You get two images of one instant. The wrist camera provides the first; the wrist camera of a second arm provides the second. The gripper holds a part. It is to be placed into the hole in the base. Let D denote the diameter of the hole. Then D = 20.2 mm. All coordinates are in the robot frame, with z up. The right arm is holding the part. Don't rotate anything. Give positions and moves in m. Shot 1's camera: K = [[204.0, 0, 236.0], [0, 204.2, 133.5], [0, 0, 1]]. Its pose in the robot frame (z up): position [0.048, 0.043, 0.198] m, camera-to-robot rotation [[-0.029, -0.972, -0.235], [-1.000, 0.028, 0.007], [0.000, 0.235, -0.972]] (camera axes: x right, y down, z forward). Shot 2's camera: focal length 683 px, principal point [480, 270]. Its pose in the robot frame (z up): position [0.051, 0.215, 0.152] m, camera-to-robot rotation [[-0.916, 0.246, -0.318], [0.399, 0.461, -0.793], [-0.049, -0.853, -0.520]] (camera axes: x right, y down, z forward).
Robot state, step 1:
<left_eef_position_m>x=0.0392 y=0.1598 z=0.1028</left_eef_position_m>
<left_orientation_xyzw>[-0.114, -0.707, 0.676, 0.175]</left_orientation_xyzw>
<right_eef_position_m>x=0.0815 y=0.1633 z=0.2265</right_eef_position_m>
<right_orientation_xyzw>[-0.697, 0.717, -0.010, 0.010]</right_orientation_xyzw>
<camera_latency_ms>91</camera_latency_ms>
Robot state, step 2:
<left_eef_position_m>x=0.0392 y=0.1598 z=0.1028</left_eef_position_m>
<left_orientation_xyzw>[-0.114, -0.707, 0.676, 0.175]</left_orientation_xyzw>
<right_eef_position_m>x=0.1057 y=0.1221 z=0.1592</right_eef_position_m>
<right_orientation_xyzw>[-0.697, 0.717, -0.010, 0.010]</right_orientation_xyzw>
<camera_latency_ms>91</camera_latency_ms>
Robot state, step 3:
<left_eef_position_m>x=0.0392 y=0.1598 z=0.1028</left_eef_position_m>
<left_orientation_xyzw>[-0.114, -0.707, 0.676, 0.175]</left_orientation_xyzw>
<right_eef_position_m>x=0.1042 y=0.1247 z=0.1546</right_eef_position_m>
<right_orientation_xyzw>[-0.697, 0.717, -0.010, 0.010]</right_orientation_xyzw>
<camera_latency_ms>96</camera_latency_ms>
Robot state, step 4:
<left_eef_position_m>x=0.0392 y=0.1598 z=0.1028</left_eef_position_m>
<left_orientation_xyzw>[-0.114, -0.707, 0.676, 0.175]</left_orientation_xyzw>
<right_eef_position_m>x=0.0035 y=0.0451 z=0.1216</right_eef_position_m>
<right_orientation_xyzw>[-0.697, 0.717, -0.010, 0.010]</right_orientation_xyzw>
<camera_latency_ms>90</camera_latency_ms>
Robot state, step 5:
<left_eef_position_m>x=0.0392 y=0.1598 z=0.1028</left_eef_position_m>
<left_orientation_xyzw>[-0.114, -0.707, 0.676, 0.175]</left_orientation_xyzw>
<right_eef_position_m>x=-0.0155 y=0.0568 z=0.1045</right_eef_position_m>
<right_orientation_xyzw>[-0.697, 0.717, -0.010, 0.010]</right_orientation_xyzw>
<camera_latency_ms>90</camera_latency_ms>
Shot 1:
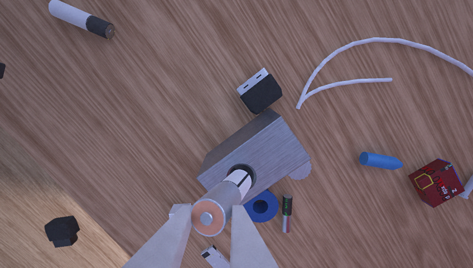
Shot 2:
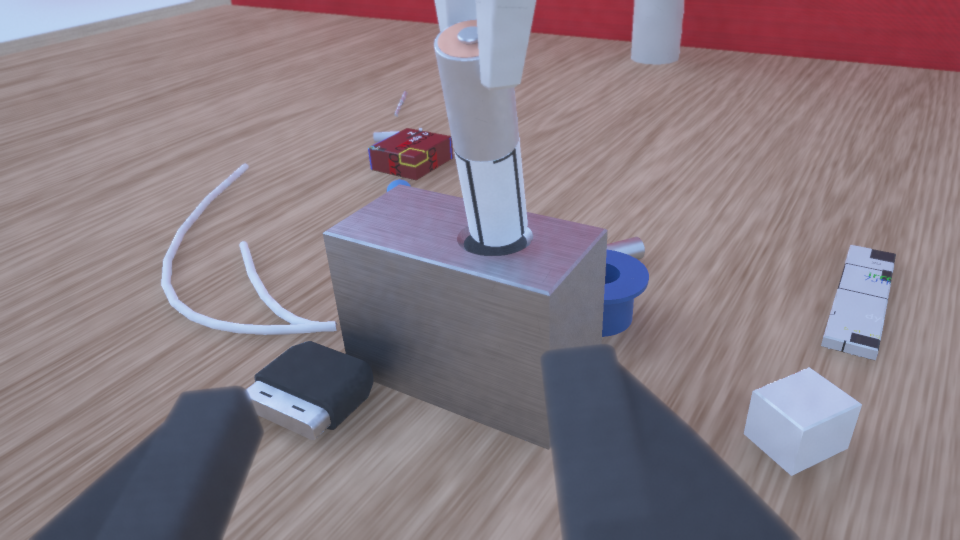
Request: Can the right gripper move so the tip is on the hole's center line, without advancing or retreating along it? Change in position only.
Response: x=0.0007 y=-0.0013 z=0.0000

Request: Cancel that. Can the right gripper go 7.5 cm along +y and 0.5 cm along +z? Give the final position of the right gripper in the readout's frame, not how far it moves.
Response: x=-0.0155 y=0.1318 z=0.1095
